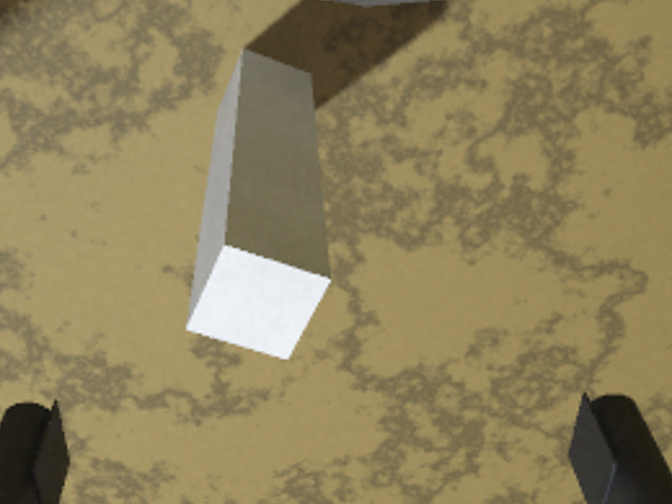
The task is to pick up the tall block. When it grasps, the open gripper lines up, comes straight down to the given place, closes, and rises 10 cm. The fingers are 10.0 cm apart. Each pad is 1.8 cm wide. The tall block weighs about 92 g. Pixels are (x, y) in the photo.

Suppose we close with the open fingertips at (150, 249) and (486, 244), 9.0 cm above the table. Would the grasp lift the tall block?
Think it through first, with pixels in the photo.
Way in: clear.
The fingers overlap it by 3.7 cm from their tips.
Width at the pads: 3.6 cm
Once gripped, the pads press on it head-on.
Weight: about 92 g
Center of mass: (261, 175), 1.0 cm horizontally from the middle of where it's gripped
The pads can hold that.
Answer: Yes
